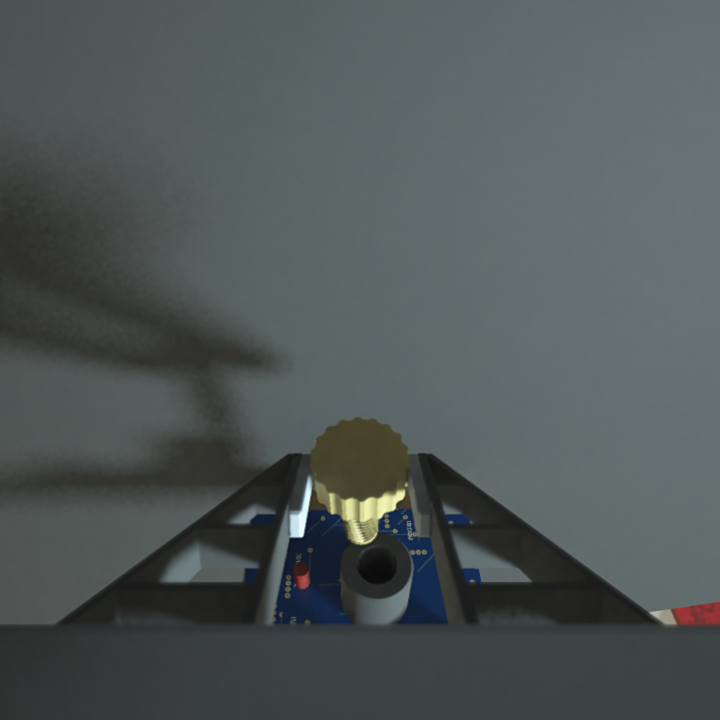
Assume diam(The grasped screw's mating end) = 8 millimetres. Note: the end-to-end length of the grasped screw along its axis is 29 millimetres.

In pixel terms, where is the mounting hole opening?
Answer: [377, 564]
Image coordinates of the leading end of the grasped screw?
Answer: [360, 528]
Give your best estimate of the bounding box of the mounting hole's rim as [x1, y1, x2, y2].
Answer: [356, 545, 397, 584]
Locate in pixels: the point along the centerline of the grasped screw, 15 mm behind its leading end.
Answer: [360, 495]
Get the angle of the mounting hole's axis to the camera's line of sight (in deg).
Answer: 26
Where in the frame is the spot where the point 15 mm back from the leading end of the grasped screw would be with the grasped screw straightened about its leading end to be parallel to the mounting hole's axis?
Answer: [362, 492]
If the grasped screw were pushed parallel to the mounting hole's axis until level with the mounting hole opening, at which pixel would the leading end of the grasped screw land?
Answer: [360, 531]
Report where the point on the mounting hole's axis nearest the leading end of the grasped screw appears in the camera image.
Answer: [377, 561]
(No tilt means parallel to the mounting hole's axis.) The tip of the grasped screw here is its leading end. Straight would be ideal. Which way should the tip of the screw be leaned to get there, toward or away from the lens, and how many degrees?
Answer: Toward the lens, 3°
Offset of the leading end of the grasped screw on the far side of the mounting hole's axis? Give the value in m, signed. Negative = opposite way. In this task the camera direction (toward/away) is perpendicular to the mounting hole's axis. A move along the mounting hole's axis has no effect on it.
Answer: +0.0077
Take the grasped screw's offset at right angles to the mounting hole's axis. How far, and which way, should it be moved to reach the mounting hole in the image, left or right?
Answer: 4.1 mm right
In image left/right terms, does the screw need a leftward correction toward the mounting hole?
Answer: No
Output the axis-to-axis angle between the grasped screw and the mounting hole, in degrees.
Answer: 3
